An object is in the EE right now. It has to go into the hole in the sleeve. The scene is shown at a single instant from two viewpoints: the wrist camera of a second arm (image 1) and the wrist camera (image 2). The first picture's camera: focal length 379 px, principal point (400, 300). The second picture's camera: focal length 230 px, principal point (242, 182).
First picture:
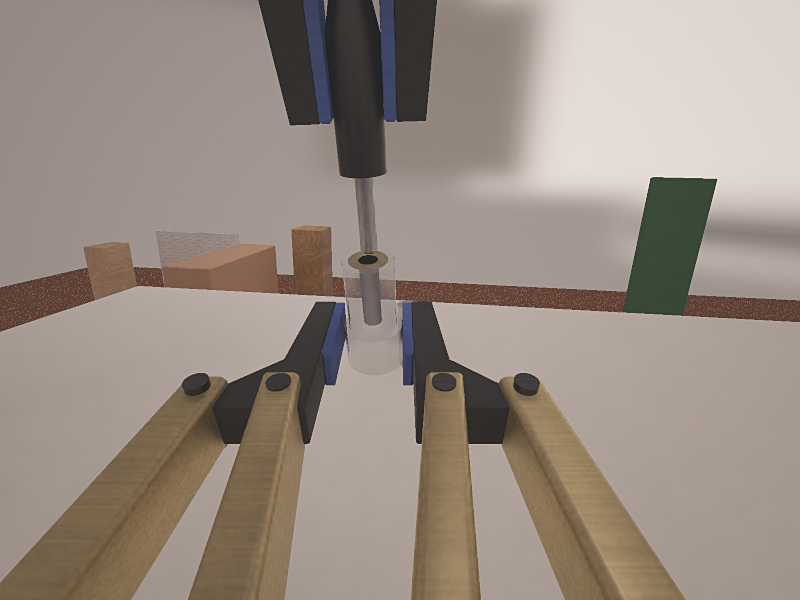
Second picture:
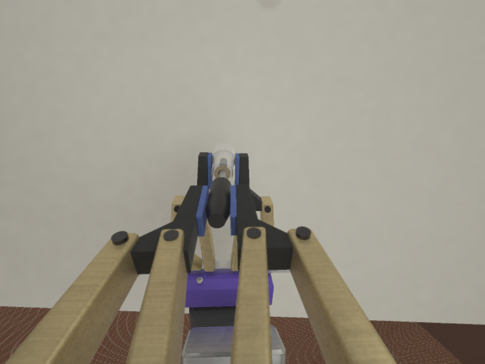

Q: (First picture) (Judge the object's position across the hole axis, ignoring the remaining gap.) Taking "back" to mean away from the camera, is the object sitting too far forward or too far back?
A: too far back
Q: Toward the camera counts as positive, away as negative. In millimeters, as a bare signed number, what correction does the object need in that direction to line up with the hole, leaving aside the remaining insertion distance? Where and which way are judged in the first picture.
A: 0.9
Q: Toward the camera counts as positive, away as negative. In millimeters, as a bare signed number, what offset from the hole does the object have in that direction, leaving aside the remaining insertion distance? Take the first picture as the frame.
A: -0.9
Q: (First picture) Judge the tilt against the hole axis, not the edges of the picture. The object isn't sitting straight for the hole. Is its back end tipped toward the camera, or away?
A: Away
